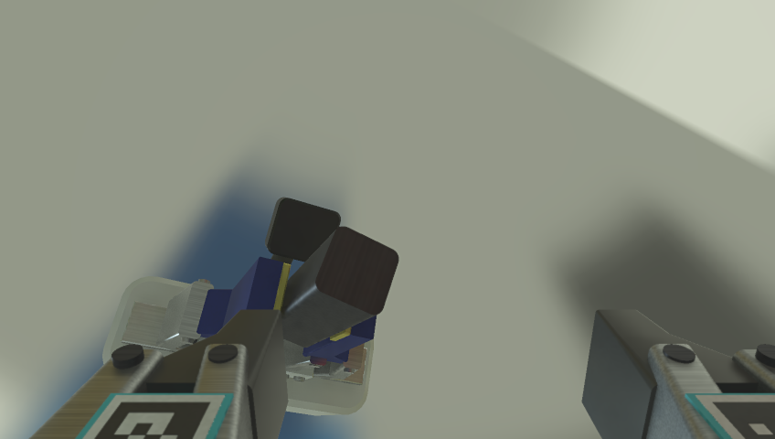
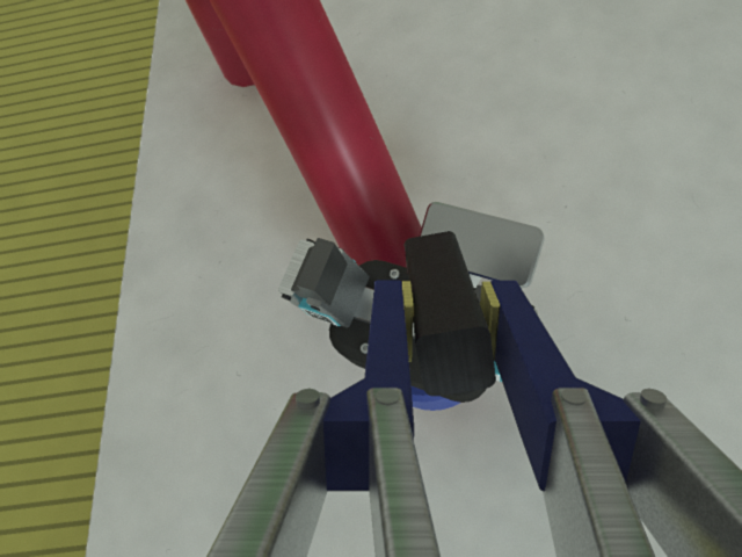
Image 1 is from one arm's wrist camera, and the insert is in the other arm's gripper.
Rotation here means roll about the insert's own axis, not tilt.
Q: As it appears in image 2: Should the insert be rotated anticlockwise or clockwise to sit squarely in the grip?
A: clockwise
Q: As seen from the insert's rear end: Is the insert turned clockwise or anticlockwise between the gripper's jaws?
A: anticlockwise
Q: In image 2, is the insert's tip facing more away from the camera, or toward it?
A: away
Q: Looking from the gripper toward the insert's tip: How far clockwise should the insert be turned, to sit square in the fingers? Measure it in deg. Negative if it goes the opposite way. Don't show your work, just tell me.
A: 11
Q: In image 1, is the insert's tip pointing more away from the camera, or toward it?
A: toward
